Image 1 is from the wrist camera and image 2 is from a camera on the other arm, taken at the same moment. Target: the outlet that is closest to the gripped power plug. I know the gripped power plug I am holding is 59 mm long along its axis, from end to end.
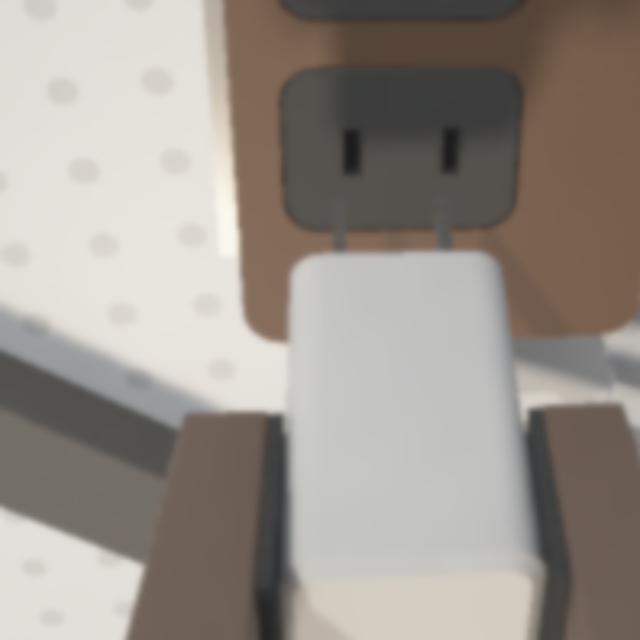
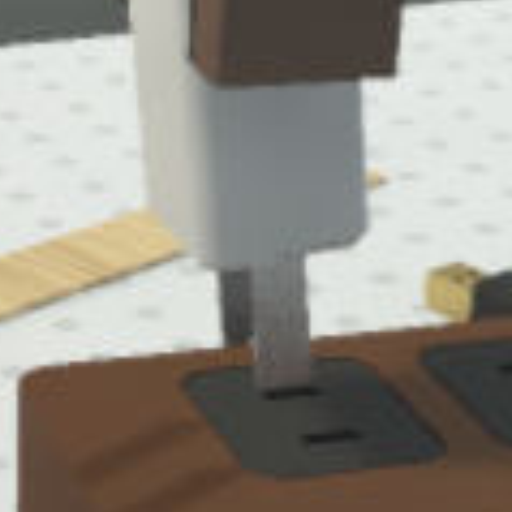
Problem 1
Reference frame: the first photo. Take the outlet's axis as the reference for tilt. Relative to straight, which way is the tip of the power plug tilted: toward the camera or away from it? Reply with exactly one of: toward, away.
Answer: toward
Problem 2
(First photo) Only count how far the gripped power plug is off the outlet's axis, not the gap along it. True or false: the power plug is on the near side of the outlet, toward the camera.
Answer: False
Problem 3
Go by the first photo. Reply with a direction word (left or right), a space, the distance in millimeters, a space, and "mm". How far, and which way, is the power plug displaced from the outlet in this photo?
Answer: left 2.0 mm
